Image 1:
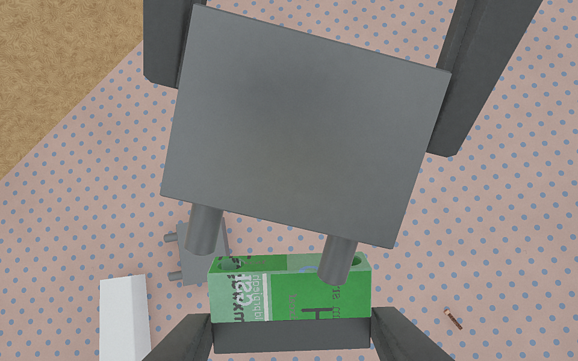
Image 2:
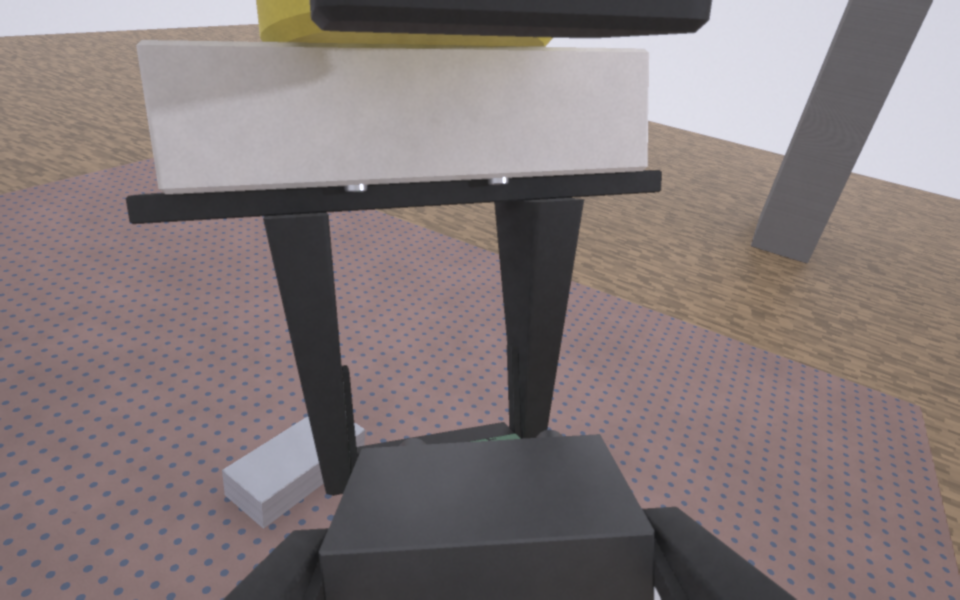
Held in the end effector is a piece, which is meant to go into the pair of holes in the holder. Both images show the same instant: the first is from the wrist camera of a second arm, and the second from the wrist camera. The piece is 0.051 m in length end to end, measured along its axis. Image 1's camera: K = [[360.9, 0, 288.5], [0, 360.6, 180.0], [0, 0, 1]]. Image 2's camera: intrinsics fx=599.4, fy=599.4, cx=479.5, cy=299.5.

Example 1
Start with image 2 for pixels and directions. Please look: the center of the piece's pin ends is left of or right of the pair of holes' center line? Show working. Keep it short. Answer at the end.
Leading end at (481, 447), pair of holes at (455, 490)
Gap along the axis ≈ 5.4 mm
Pushed straight in, it lands at (475, 438)
Its miss has a component of 19.5 px right
Scale that way ≈ 3.96 px/mm
Offset = 19.5 / 3.96 = 4.9 mm
Final answer: right
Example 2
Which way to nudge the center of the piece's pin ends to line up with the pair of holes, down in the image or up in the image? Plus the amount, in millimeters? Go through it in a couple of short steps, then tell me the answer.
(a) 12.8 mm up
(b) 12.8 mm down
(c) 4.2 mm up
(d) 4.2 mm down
Leading end at (481, 447), pair of holes at (455, 490)
Gap along the axis ≈ 5.4 mm
Pushed straight in, it lands at (475, 438)
Its miss has a component of 49.1 px up in the image
Scale that way ≈ 3.84 px/mm
Offset = 49.1 / 3.84 = 12.8 mm
Final answer: b
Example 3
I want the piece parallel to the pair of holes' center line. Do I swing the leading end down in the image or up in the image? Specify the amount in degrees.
down, 1 degree
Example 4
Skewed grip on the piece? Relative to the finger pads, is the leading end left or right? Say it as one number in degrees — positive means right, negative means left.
0
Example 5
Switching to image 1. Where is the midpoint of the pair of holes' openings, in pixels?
(289, 261)
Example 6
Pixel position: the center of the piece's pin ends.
(265, 264)
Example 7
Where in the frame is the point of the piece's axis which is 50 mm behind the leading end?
(320, 49)
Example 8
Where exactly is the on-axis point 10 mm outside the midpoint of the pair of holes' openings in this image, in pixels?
(288, 227)
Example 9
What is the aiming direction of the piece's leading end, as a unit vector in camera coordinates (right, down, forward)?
[-0.24, 0.95, 0.21]
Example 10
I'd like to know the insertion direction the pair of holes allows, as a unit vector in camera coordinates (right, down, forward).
[0.03, 0.98, 0.22]
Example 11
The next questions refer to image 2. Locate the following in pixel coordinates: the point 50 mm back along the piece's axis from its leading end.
(489, 581)
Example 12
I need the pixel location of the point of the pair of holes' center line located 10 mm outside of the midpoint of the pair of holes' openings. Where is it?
(467, 510)
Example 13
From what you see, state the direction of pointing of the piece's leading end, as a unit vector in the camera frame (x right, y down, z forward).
[-0.02, -0.17, 0.99]
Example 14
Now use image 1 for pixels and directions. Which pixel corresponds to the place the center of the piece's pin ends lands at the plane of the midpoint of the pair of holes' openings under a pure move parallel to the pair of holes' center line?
(266, 285)
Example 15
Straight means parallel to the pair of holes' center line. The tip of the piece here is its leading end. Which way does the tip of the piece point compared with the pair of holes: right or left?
Left
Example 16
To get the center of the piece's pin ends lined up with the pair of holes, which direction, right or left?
right
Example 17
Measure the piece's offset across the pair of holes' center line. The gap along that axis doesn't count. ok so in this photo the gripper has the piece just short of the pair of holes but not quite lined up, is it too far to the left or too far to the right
too far to the left
